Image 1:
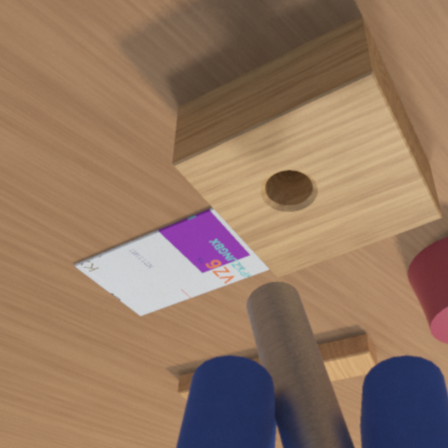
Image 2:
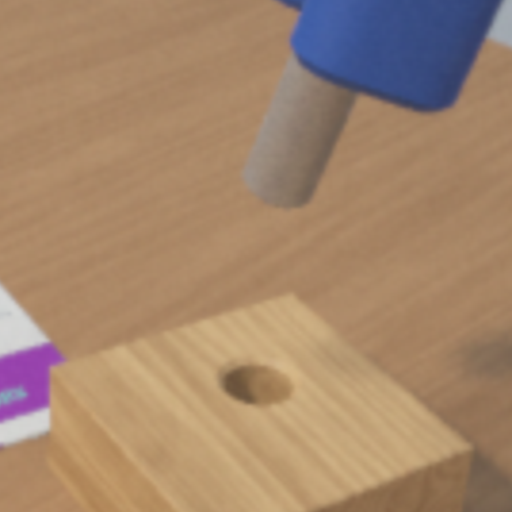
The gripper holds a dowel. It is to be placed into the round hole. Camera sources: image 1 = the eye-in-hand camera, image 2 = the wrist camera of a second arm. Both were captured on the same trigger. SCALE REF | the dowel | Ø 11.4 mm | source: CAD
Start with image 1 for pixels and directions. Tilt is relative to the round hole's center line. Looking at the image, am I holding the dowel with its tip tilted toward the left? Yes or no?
Yes
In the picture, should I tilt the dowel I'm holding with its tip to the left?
No
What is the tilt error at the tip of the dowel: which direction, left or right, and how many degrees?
Left, 11°
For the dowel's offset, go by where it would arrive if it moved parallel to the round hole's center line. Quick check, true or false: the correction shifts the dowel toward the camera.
False
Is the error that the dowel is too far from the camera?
No
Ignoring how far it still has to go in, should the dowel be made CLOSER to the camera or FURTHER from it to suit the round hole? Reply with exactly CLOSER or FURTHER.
FURTHER
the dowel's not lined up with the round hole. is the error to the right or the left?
to the left
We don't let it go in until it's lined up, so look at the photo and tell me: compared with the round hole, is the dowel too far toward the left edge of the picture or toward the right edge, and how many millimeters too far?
Toward the left edge, 4.6 mm
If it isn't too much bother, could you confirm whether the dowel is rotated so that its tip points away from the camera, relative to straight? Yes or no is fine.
Yes
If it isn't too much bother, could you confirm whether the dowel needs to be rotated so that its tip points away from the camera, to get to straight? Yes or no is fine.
No
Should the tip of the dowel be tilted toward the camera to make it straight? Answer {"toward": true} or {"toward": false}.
{"toward": true}
